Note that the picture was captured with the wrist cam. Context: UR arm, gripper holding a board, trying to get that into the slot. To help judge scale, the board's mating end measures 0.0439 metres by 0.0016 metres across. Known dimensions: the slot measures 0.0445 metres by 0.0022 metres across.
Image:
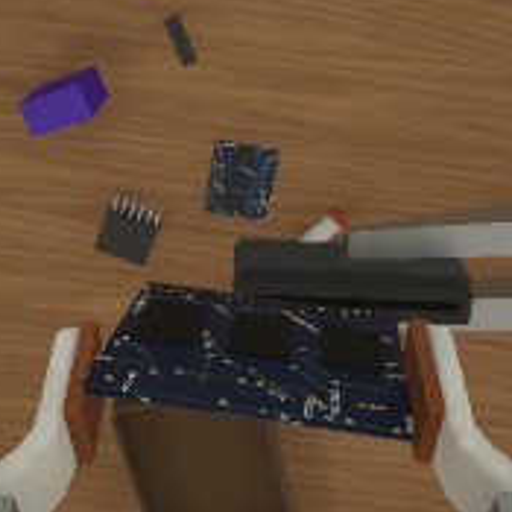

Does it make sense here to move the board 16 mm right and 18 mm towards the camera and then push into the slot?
Not yet. That move goes the wrong way. Tilt the board's tail end 6 degrees right and 3 degrees away from the camera, pivoting on its leading end. Roll it 3 degrees counterclockwise, as seen from its tail end. Shift the board 16 mm right and 18 mm away from the camera. Then guide it straight in.
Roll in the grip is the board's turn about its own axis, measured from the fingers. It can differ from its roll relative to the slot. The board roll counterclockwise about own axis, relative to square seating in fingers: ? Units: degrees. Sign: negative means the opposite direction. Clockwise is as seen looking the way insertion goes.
-6
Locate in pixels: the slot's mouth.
(355, 304)
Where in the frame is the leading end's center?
(269, 301)
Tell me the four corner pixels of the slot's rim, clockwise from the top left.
(252, 295), (458, 303), (457, 312), (252, 304)
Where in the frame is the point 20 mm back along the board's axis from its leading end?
(258, 352)
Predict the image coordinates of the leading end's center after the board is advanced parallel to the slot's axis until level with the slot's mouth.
(266, 243)
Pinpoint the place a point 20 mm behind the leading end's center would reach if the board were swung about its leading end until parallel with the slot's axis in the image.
(272, 357)
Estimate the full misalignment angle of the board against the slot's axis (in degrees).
7 degrees
